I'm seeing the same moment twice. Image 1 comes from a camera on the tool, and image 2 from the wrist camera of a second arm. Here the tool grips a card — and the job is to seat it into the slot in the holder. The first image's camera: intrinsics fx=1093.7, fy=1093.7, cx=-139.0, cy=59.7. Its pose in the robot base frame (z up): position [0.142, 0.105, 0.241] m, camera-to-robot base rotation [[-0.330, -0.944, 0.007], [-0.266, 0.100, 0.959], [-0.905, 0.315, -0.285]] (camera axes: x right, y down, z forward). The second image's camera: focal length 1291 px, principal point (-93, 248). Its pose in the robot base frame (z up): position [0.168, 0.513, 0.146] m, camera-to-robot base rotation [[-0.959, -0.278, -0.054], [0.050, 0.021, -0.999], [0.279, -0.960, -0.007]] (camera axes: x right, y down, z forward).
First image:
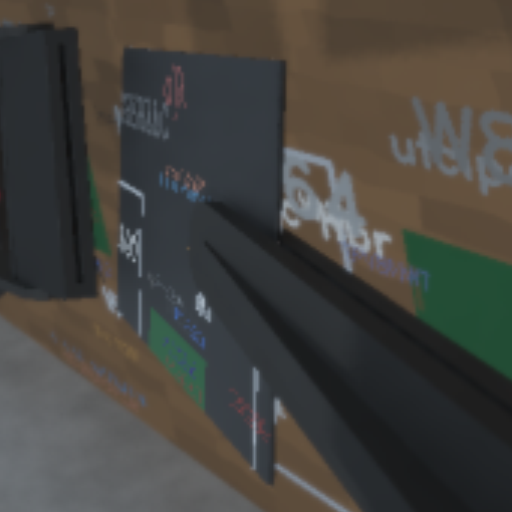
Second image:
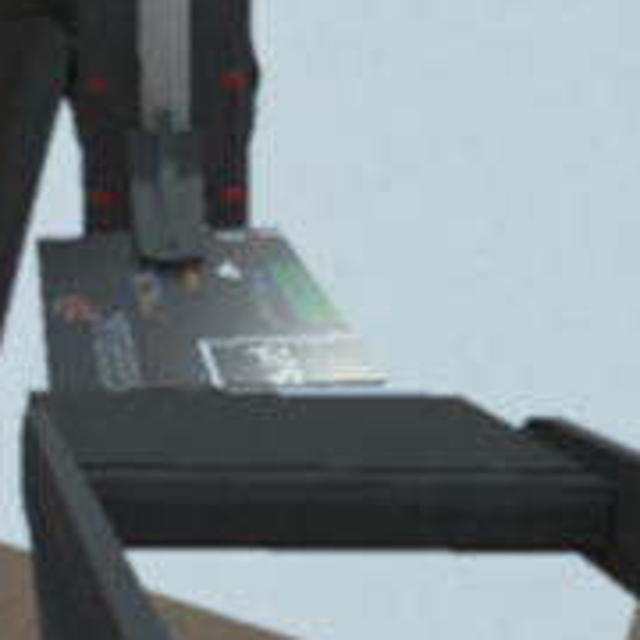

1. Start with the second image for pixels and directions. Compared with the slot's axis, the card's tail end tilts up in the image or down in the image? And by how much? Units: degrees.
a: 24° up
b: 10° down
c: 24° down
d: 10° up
d

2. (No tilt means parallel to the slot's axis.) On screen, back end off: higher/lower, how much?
Higher, 10°

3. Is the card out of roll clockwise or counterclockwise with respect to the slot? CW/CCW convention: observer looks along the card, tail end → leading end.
clockwise

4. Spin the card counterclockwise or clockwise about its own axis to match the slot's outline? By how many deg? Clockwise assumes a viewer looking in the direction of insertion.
counterclockwise, 5°

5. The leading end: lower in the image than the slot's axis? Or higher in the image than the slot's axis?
lower

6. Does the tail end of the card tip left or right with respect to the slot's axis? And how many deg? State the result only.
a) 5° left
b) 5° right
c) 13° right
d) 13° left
b

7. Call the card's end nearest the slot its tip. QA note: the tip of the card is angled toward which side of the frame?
Left

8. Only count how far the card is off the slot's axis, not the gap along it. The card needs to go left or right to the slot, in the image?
Left
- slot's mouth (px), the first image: (71, 162)
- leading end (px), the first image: (121, 178)
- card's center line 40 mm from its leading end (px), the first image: (176, 212)
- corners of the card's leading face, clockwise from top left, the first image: (122, 53), (126, 53), (120, 303), (116, 303)
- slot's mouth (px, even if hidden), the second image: (241, 419)
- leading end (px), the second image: (215, 388)
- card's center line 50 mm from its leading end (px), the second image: (176, 286)
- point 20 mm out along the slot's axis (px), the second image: (207, 385)
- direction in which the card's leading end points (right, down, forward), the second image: [-0.07, 0.30, -0.95]
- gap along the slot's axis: 24.8 mm
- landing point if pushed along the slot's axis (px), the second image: (259, 430)
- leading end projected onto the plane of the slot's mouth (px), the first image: (79, 173)

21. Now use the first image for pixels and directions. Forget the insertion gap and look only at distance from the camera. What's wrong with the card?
Too far from the camera.
